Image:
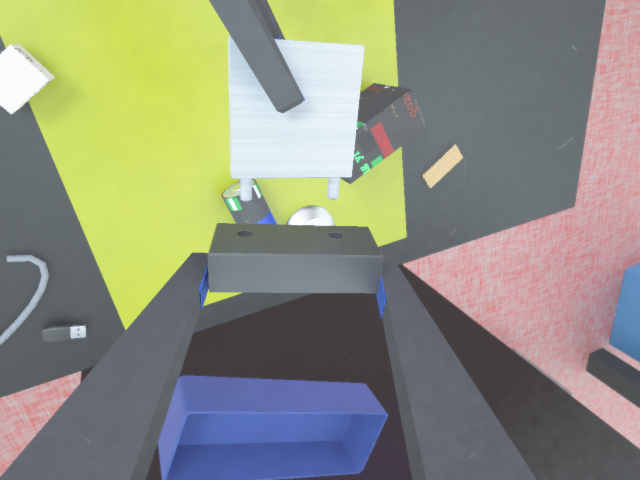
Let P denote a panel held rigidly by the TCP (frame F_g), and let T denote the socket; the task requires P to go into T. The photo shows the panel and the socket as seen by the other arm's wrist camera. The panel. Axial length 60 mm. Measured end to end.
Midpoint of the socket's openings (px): (290, 234)
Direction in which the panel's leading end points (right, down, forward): [-0.07, 0.91, 0.41]

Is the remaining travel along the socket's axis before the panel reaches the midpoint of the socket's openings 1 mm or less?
No
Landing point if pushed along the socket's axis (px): (289, 222)

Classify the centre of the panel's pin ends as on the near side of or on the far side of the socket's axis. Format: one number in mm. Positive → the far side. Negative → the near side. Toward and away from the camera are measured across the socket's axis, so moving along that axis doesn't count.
+12

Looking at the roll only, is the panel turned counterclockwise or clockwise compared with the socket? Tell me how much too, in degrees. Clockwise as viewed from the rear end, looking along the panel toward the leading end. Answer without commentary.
Counterclockwise, 9°

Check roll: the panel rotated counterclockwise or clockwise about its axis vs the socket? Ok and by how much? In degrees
Counterclockwise, 9°

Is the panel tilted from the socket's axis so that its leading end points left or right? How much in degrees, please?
0°

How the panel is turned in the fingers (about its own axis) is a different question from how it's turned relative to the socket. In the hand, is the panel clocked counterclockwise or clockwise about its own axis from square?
Counterclockwise
